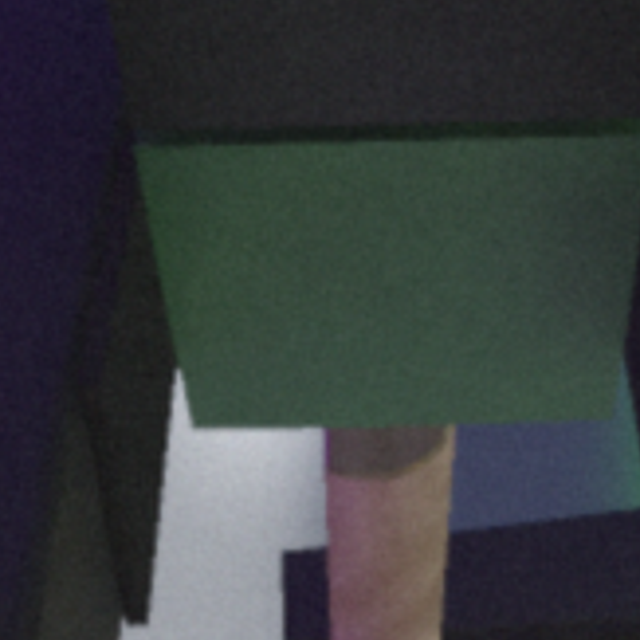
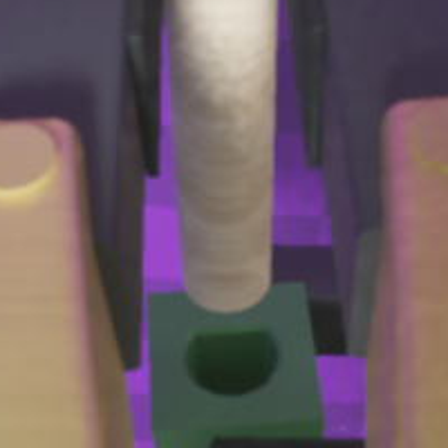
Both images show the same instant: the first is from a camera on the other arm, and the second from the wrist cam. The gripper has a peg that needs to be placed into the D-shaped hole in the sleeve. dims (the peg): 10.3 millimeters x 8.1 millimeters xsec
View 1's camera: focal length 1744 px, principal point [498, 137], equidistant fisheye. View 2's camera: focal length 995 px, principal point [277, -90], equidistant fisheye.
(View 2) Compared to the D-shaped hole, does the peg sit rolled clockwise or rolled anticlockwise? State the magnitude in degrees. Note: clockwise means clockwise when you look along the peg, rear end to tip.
2° clockwise
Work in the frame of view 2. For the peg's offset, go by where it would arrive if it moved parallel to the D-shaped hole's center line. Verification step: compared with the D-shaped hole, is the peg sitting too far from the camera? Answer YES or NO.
YES
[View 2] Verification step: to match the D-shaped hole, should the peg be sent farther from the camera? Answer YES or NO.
NO
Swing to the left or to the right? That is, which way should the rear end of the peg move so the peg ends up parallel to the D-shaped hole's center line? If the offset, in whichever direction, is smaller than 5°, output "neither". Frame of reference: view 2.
neither
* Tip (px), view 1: [370, 406]
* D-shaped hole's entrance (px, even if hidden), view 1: [397, 259]
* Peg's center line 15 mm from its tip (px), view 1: [370, 530]
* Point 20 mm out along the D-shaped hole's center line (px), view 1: [403, 452]
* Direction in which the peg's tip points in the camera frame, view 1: [0.06, -0.68, -0.73]
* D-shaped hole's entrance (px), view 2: [231, 354]
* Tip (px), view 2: [226, 278]
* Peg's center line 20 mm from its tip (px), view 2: [223, 163]
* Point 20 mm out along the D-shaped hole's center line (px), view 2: [225, 264]
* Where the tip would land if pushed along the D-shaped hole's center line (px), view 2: [230, 342]
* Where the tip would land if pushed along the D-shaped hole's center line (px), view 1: [362, 260]
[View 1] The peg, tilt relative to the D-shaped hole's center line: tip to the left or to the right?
Right
